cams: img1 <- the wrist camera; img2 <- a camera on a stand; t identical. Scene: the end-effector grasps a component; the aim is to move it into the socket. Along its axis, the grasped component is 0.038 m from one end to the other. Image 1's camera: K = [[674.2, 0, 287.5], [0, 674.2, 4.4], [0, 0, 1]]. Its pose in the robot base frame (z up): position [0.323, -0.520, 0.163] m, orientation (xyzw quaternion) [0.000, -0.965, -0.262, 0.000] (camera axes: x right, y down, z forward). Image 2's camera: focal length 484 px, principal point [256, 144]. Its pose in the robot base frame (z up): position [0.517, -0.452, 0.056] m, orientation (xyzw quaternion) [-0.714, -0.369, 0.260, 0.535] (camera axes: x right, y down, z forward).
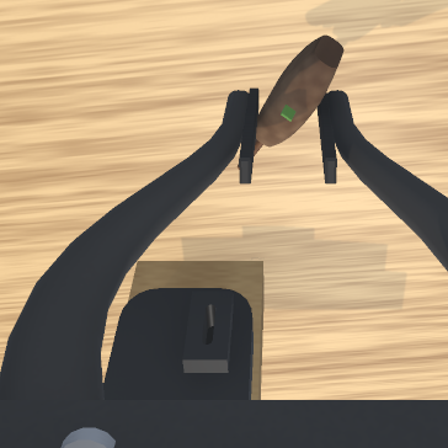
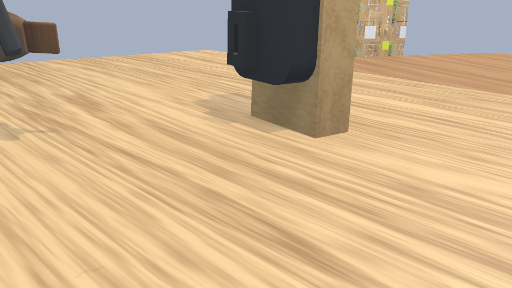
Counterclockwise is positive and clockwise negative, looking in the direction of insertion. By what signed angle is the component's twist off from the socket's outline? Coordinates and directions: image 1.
-17.1°

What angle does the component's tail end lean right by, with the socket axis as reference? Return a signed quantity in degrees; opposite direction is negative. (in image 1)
30.4

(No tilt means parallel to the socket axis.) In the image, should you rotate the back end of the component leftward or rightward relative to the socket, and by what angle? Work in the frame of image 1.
Leftward, 30.4°

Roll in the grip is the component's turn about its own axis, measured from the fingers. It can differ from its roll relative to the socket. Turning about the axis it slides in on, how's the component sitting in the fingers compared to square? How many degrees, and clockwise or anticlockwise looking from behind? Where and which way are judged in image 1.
17.8 degrees clockwise

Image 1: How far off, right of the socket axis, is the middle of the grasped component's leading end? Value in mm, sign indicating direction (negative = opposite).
13.1

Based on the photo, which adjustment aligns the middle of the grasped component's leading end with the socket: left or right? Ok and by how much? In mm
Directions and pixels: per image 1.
Left, 13.1 mm

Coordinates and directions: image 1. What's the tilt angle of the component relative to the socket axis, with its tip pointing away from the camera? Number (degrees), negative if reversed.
7.1

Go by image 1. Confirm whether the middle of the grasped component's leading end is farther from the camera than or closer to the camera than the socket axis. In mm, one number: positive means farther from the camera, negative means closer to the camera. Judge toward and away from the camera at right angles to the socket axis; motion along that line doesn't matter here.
-2.8

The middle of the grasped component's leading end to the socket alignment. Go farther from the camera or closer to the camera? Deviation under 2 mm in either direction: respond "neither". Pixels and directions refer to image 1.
Farther
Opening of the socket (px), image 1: [208, 324]
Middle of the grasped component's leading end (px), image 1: [246, 156]
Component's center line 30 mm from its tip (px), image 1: [311, 74]
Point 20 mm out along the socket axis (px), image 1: [204, 280]
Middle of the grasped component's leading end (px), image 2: [57, 38]
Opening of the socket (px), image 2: [235, 39]
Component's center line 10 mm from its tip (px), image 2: [28, 37]
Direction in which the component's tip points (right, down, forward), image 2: [0.99, 0.03, 0.11]
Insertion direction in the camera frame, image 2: [0.81, -0.15, 0.57]
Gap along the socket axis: 67.7 mm
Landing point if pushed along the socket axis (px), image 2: [218, 34]
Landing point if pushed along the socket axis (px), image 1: [253, 327]

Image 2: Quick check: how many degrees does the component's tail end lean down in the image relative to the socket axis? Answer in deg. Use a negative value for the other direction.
-4.9
